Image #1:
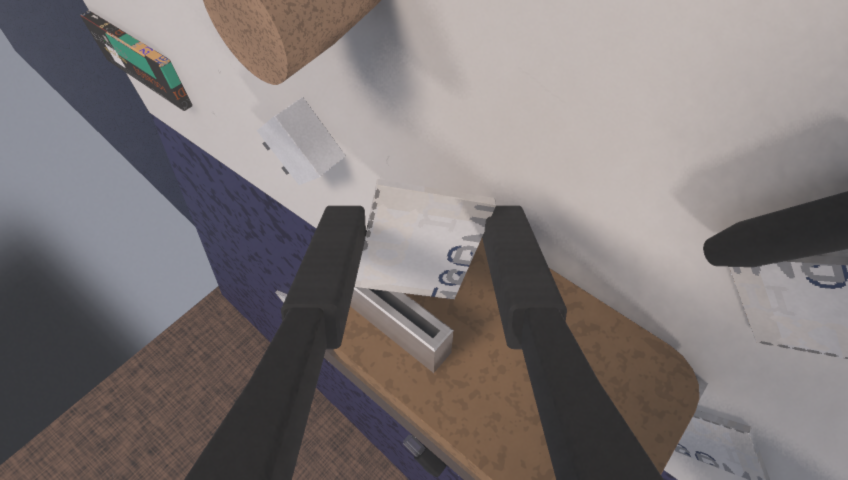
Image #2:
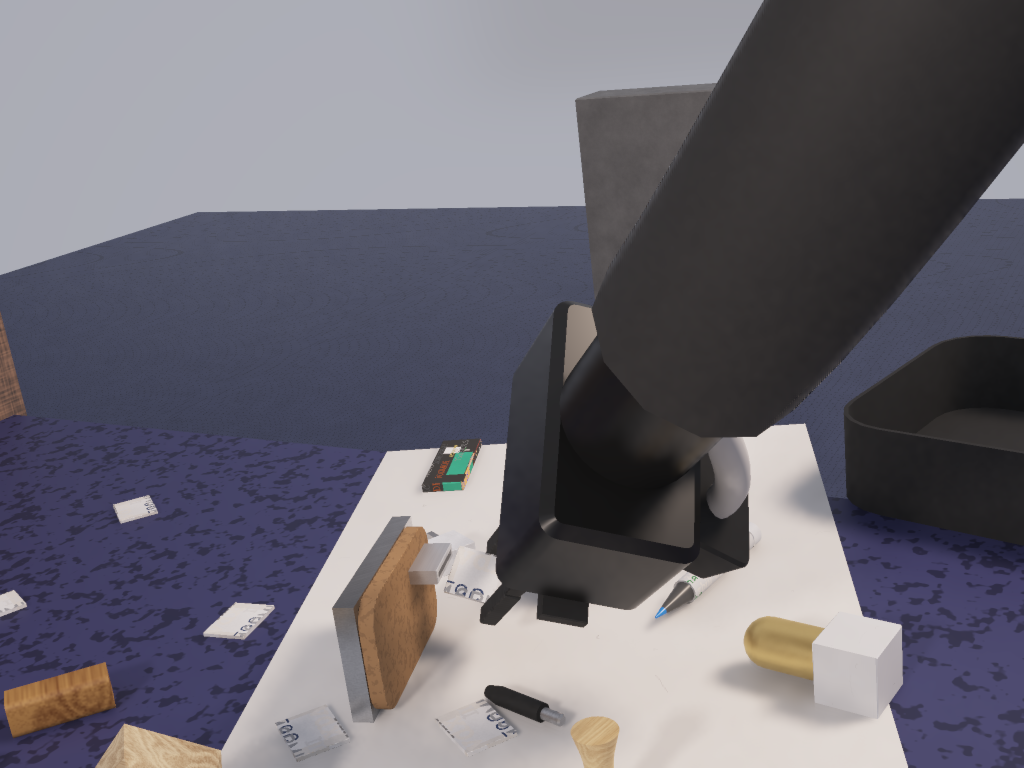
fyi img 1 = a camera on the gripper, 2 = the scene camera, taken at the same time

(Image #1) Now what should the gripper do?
Tilt the held card's back end 14 degrees left and 7 degrees to the near side, pivoting on its leading end. Roll it 40 degrees clockwise, as seen from its back end. Shift the held card 2.2 mm left and 2.1 mm to the near side. Then slide it straight in.
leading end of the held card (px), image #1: (405, 290)
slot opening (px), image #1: (397, 304)
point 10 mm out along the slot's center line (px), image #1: (395, 283)
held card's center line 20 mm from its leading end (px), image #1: (424, 233)
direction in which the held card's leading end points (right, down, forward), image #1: [-0.22, 0.67, 0.71]
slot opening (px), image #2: (445, 563)
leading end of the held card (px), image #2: (451, 568)
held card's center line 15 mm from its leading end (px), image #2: (481, 576)
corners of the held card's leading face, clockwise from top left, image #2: (459, 545), (459, 547), (443, 592), (443, 591)
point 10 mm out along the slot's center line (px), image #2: (465, 562)
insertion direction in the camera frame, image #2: [-0.97, 0.05, 0.22]
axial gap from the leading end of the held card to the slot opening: 3.0 mm
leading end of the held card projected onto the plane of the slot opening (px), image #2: (445, 568)
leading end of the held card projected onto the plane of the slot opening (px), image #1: (405, 296)
